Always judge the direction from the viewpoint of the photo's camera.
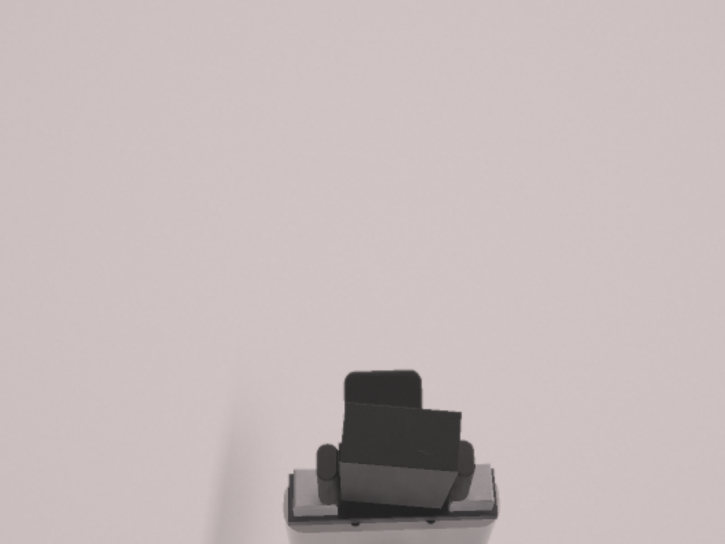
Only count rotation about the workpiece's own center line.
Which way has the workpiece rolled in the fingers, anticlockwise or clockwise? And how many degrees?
clockwise, 6°
